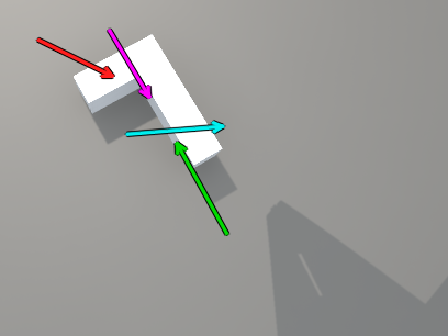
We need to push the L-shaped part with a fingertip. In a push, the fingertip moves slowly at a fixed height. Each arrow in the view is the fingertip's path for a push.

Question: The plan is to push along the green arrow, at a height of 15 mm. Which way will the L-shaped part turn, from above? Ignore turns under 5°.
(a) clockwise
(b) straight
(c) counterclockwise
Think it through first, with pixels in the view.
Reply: The push goes from (226, 233) to (177, 143).
In the view, it goes mostly up.
The center of mass is at (151, 96).
The push's line passes through the center of mass.
Pushing up, through the center of mass, slides it with almost no turn.
Answer: b
